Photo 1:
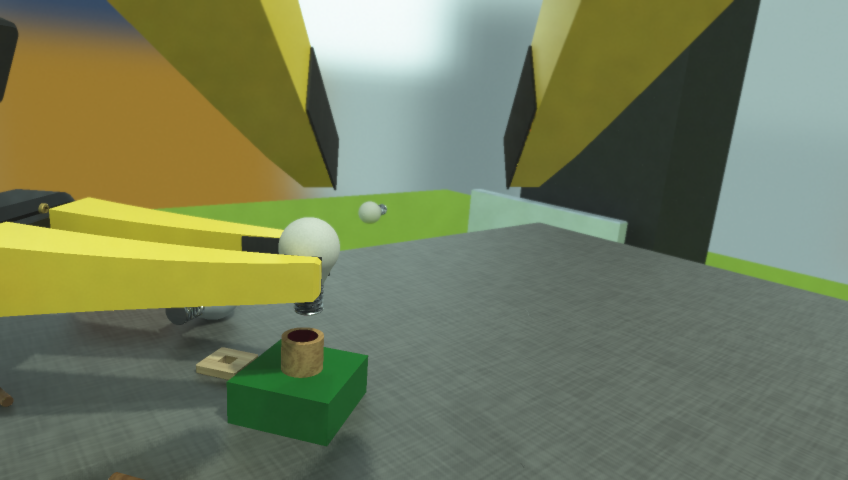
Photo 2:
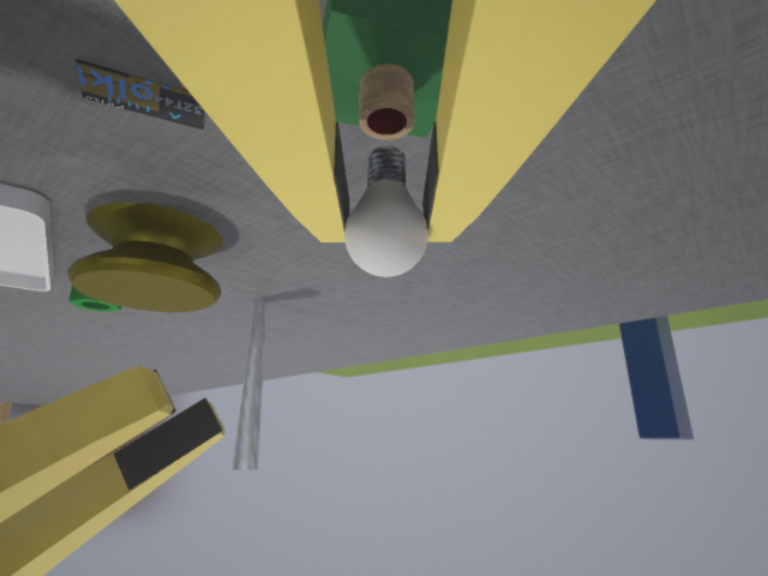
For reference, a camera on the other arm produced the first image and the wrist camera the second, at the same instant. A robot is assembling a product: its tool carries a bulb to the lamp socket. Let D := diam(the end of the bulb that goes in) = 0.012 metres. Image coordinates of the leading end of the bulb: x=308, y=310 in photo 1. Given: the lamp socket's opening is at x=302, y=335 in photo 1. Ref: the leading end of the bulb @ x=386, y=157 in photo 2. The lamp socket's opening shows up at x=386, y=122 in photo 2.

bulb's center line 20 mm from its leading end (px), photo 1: x=309, y=262
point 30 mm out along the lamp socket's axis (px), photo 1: x=304, y=265
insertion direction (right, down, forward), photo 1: [-0.07, 0.97, 0.25]
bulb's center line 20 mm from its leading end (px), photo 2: x=386, y=215
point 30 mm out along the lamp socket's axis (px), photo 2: x=387, y=208
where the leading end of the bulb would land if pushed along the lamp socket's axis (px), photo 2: x=386, y=126
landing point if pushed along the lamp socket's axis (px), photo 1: x=307, y=336

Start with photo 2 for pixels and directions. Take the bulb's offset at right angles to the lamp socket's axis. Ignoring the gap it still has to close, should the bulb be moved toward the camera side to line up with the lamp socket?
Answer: Yes

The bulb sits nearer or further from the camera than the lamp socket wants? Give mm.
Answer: Further, 2 mm.

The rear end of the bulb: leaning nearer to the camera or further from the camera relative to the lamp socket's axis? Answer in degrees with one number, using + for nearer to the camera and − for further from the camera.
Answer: +0.2
